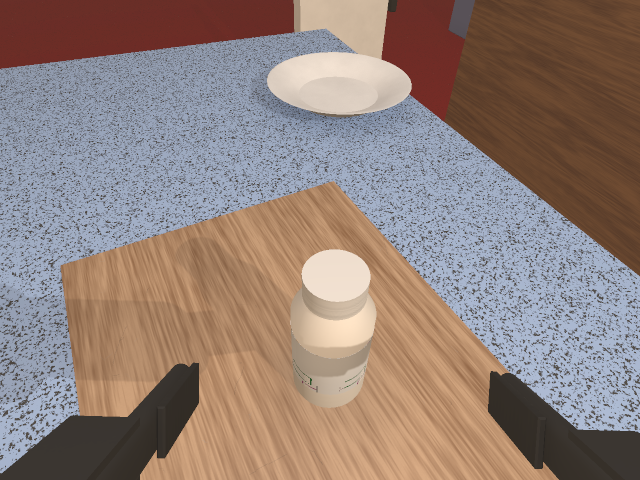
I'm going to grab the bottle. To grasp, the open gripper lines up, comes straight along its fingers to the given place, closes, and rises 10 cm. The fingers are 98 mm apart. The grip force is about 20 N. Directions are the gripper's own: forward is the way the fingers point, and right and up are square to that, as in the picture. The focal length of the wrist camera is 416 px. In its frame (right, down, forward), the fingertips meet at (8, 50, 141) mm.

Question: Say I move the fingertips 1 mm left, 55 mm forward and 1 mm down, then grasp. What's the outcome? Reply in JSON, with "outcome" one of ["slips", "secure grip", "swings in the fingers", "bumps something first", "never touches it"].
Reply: {"outcome": "secure grip"}
